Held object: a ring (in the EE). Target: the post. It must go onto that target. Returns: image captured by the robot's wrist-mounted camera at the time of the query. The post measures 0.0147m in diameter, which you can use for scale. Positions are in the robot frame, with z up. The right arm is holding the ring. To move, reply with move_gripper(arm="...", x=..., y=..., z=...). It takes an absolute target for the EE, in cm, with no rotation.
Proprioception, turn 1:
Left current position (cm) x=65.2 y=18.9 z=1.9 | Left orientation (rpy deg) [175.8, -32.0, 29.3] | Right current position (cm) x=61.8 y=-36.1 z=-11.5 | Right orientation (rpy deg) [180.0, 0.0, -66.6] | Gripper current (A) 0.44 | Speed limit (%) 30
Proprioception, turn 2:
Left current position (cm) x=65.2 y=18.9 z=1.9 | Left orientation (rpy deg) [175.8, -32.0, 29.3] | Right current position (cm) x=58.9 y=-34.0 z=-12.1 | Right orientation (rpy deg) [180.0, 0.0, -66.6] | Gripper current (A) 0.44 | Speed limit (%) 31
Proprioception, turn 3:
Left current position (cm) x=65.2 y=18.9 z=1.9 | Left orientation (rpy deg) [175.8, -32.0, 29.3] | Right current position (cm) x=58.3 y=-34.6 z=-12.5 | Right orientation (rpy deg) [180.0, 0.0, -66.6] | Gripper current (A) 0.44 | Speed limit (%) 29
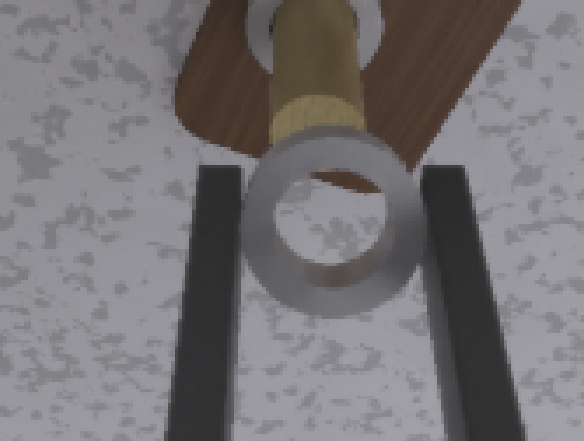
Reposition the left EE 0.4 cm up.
move_gripper(arm="left", x=65.2, y=18.9, z=2.3)
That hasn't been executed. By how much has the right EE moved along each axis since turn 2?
x=-0.6 y=-0.6 z=-0.4
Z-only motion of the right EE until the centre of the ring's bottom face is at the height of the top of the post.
move_gripper(arm="right", x=58.3, y=-34.6, z=-14.1)
